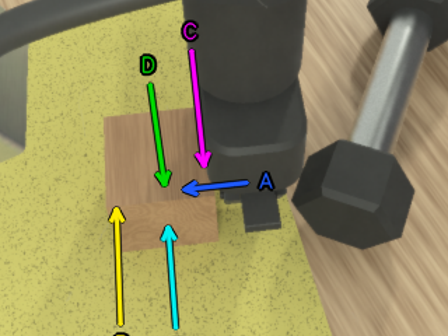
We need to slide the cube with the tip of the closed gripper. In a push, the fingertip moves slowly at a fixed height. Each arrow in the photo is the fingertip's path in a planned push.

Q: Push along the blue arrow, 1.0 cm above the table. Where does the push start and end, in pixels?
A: From (246, 182) to (184, 189)

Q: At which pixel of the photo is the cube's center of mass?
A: (162, 180)

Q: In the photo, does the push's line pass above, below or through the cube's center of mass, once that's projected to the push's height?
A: Through it

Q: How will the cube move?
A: It slides along with almost no turn.
